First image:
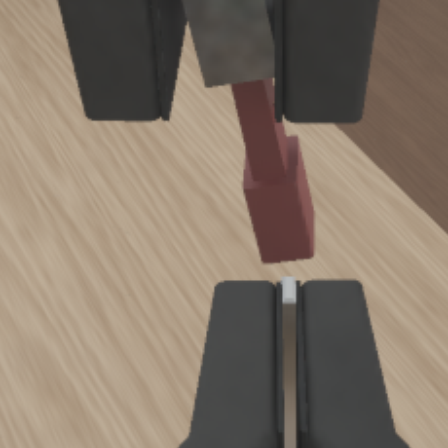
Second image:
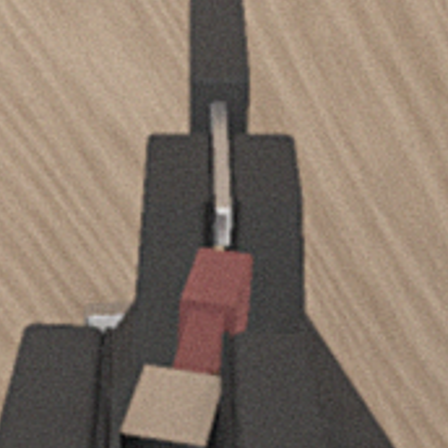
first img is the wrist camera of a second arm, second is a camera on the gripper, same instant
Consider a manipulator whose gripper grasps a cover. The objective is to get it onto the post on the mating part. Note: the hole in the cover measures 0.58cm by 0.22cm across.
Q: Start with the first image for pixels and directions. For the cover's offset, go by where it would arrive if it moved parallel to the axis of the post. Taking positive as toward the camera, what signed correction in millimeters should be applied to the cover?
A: -2 mm
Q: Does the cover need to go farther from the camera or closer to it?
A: Farther from the camera, by 2 mm.
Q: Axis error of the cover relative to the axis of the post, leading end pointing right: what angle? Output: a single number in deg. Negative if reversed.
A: +11
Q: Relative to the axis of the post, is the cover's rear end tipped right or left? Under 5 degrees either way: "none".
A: left
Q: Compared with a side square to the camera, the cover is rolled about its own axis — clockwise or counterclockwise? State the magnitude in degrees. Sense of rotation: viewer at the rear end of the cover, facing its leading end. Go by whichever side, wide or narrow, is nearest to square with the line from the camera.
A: clockwise, 9 degrees
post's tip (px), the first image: [288, 287]
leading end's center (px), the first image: [289, 237]
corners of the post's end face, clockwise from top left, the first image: [285, 276], [292, 276], [292, 297], [285, 297]
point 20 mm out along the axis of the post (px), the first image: [288, 164]
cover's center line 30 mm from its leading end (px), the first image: [240, 33]
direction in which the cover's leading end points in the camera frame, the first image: [0.19, 0.80, 0.56]
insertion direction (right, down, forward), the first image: [0.01, 0.83, 0.56]
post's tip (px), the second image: [222, 229]
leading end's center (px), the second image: [223, 285]
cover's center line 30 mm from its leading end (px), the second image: [176, 431]
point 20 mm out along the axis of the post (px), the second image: [225, 311]
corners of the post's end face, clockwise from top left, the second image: [219, 213], [226, 213], [225, 244], [218, 244]
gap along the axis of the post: 10 mm
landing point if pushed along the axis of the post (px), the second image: [222, 244]
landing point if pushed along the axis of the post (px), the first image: [289, 298]
